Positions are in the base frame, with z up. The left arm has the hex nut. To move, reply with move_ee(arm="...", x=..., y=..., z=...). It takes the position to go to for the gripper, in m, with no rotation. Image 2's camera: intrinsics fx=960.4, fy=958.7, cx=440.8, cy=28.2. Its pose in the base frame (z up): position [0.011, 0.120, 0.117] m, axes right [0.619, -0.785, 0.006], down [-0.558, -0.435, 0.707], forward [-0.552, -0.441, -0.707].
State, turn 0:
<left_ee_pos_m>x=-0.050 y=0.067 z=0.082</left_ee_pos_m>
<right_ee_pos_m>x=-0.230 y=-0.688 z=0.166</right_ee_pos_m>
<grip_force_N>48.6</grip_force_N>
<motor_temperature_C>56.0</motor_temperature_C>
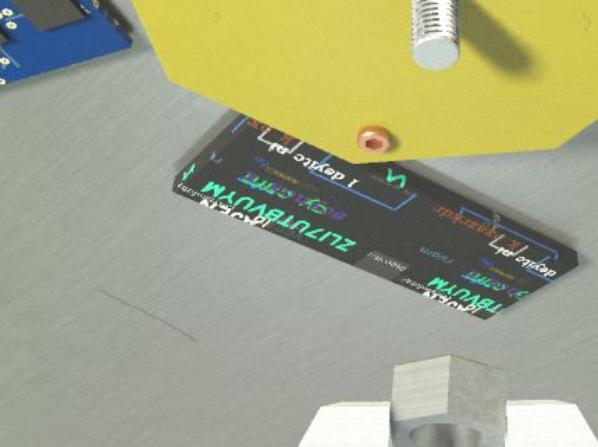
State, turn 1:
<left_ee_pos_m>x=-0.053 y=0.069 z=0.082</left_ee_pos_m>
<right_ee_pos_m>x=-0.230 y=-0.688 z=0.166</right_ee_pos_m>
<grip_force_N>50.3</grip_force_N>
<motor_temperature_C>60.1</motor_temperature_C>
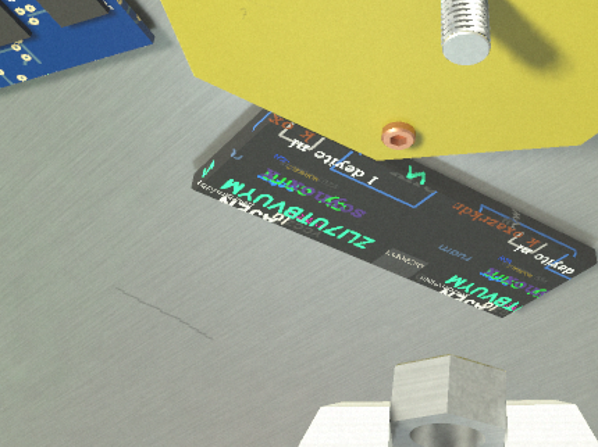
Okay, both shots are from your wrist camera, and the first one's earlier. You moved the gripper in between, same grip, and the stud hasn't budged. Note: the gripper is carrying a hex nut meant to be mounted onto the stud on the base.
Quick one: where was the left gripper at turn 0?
x=-0.050 y=0.067 z=0.082

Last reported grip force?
50.3 N

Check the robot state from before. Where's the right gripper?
x=-0.230 y=-0.688 z=0.166

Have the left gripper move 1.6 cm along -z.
move_ee(arm="left", x=-0.053, y=0.069, z=0.066)
